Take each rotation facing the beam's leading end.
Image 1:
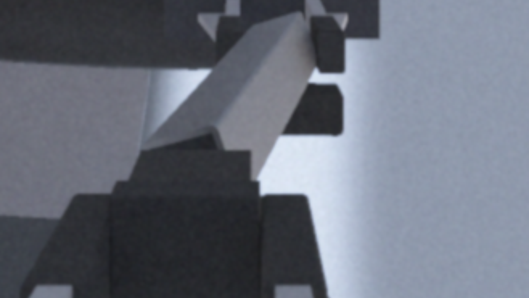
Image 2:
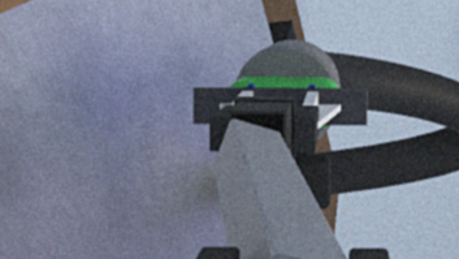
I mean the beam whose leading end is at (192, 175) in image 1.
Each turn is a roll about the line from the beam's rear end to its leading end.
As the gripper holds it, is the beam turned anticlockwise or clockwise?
Anticlockwise

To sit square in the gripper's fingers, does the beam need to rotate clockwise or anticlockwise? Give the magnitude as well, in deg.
21° clockwise

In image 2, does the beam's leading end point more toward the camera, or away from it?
Away
